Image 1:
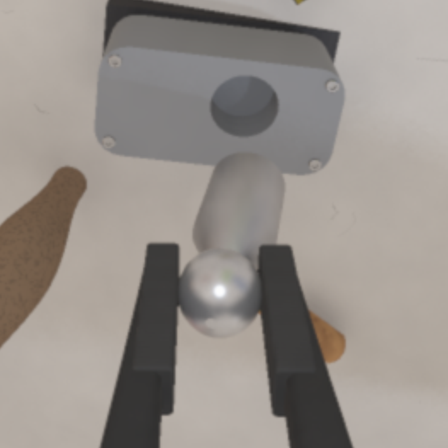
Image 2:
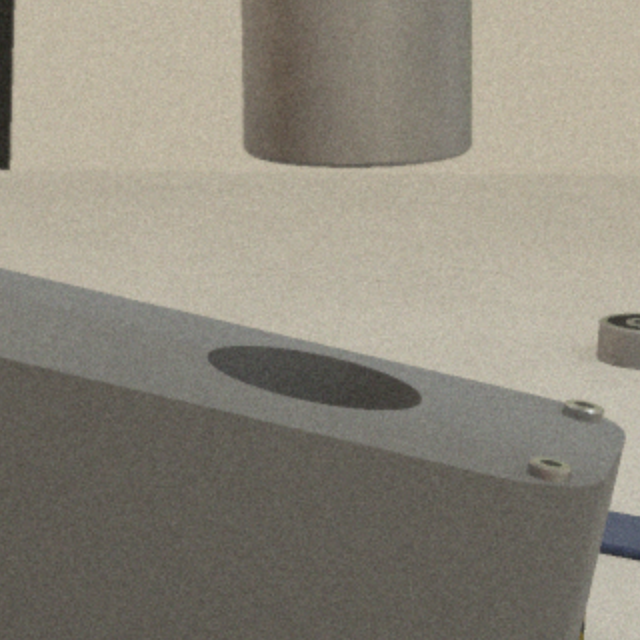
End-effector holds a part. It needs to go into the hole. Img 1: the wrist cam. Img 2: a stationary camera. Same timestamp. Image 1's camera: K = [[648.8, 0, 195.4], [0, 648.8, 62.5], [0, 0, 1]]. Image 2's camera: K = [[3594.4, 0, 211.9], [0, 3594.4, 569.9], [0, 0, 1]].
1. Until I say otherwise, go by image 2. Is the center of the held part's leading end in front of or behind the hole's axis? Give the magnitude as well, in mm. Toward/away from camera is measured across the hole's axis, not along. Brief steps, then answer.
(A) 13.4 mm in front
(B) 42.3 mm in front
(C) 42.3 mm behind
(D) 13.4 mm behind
Image 2: leading end at (357, 150), hole at (314, 377)
Image 1: leading end at (248, 183), hole at (244, 106)
Let g be the gap along the axis, d the offset away from image 2's camera, and s the offset to the right in image 2
s ≈ -0.4 mm
In image 2 it looks 23.8 mm out along the axis: 0.98 g + 0.22 d = 23.8
In image 1 it looks 24.2 mm out along the axis: 0.45 g - 0.89 d + 0.12 s = 24.2
Solving: g = 27.3 mm, d = -13.4 mm
Answer: A

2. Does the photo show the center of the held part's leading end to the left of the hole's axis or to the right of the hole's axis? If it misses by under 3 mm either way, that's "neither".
neither
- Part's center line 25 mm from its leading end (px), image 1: (235, 232)
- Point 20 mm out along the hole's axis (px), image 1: (248, 134)
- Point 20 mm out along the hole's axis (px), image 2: (351, 199)
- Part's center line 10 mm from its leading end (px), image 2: (357, 53)
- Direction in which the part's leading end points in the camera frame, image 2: [0.02, 0.96, 0.27]
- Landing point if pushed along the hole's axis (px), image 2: (305, 404)
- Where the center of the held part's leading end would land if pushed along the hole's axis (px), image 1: (242, 141)

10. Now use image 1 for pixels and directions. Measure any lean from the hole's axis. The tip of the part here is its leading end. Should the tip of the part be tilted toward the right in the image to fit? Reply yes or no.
no

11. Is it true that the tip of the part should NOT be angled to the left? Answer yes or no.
no
